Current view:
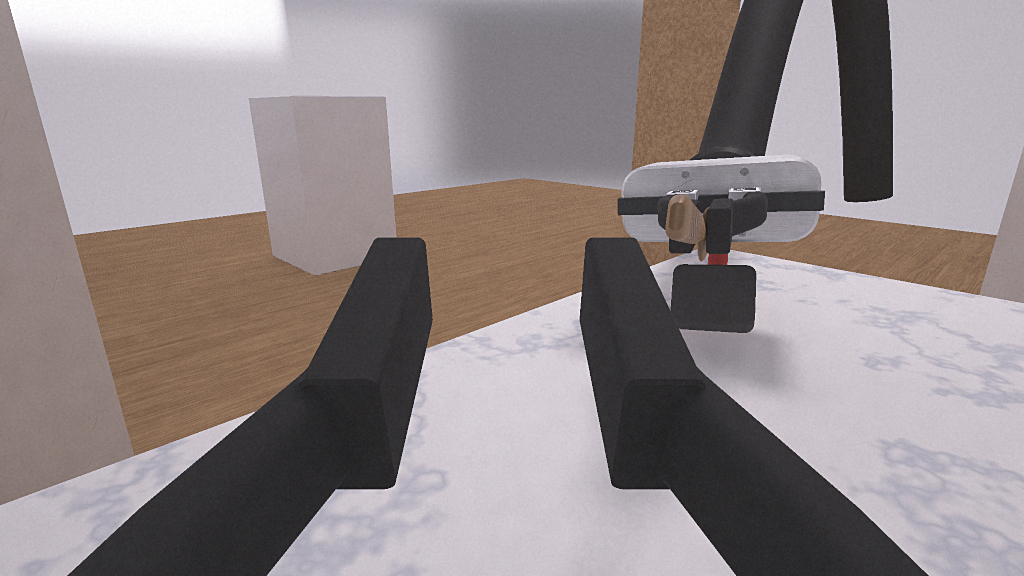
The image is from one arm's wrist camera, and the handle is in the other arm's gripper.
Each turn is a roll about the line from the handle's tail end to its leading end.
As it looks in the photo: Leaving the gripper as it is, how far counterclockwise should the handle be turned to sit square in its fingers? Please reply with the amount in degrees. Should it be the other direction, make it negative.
6
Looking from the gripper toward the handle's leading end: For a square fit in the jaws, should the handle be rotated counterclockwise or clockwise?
clockwise
